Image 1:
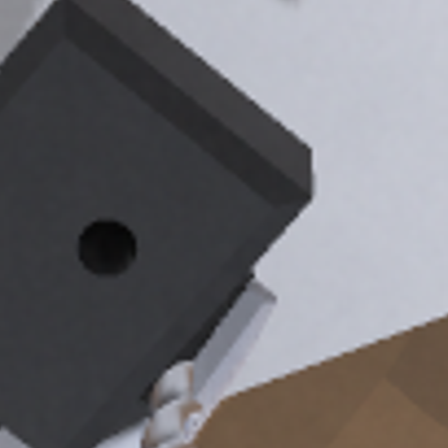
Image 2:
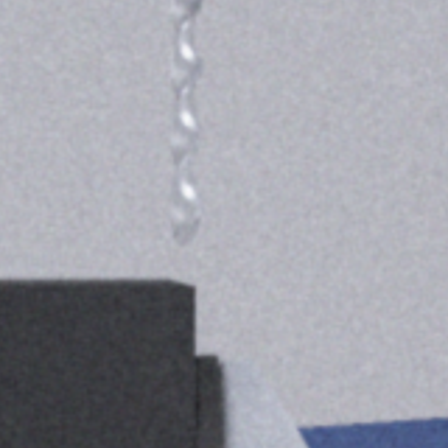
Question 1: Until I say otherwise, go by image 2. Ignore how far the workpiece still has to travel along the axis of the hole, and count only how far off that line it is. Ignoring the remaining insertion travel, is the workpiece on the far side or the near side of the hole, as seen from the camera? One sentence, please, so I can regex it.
It is on the near side.
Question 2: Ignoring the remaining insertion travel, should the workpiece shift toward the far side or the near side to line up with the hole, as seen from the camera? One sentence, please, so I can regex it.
It should shift toward the far side.
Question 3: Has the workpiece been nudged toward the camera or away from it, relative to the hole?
Toward it
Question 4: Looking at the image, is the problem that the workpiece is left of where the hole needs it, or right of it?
It's right of it.
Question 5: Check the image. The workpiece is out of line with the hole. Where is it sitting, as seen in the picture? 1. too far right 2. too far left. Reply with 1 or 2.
1
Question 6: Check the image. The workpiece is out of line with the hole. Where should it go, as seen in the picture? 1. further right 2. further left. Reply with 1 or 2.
2
